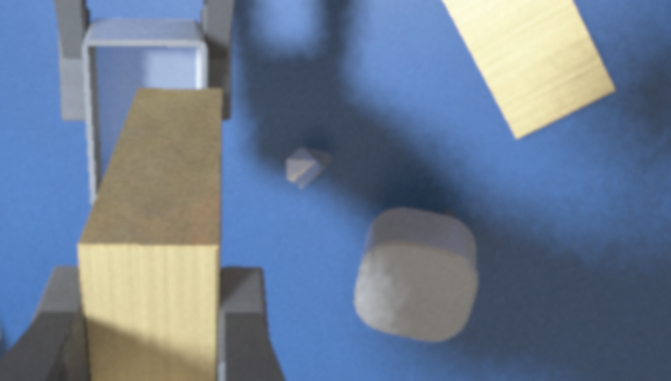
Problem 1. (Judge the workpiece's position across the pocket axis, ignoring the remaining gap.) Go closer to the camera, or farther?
Closer.
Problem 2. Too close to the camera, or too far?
Too far.
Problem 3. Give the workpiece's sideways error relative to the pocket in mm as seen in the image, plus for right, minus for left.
+7.7 mm
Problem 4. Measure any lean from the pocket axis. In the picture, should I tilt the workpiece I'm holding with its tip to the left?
Yes
